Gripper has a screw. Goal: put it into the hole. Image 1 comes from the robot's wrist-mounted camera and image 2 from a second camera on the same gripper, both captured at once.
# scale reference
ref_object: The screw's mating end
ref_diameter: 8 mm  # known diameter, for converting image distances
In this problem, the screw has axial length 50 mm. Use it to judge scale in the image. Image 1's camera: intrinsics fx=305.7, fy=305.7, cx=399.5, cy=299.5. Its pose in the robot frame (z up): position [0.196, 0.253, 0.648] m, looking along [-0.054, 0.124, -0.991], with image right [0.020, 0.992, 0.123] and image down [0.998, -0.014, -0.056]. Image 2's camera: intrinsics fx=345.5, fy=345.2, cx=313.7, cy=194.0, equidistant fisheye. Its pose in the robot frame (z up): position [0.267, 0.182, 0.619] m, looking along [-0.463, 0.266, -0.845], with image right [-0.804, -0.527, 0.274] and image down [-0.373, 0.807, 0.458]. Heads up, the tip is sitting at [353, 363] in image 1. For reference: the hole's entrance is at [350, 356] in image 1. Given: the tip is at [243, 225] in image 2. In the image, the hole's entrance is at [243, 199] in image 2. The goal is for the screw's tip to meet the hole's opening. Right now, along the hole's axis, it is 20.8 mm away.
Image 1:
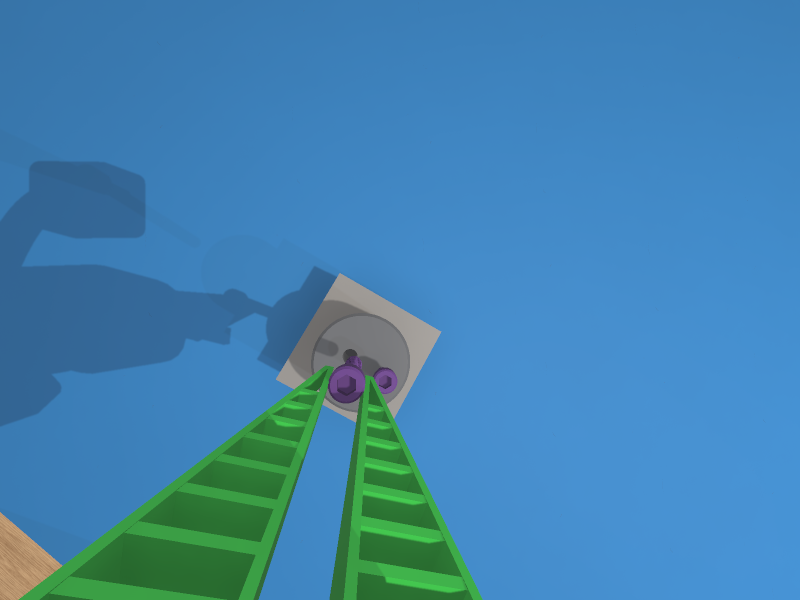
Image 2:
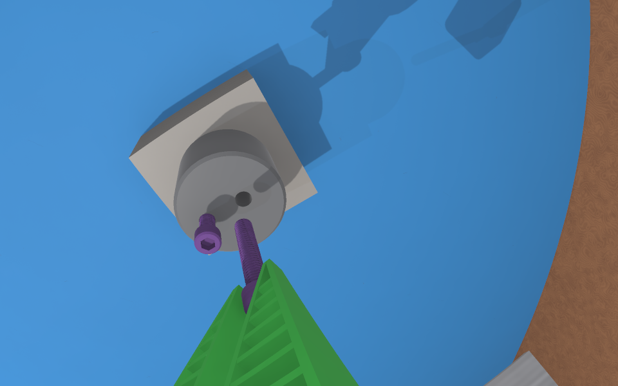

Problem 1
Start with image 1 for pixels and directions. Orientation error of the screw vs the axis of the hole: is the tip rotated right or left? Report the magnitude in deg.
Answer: 1.3° right
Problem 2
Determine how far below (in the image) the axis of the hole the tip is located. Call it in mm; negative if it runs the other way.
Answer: 1.0
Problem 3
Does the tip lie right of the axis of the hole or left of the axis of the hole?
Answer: Right
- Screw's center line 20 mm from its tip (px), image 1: [351, 370]
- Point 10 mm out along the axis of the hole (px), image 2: [245, 209]
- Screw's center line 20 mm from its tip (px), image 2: [249, 253]
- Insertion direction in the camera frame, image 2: [-0.27, -0.46, 0.85]
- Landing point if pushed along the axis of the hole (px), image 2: [238, 202]
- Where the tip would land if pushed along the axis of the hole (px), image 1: [354, 358]
